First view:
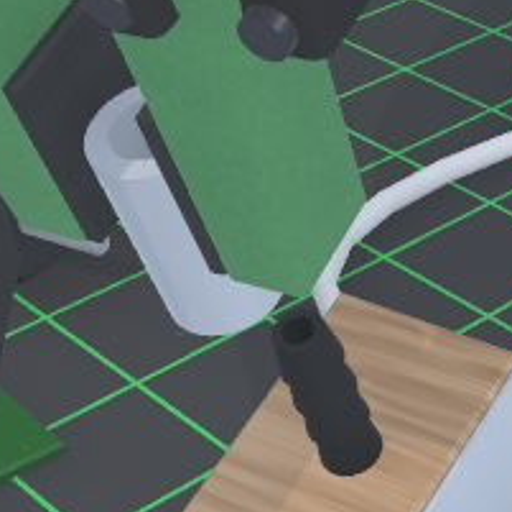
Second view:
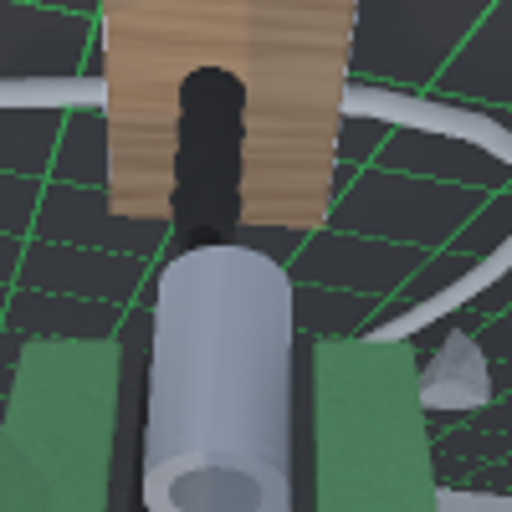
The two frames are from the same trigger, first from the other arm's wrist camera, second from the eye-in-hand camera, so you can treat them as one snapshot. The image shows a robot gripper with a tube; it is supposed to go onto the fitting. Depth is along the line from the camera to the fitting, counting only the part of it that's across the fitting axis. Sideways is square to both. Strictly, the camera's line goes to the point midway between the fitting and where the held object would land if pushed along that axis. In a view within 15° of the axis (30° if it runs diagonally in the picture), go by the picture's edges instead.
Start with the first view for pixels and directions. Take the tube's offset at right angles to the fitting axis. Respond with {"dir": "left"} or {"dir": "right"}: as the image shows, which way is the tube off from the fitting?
{"dir": "left"}
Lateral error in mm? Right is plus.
-5.0 mm
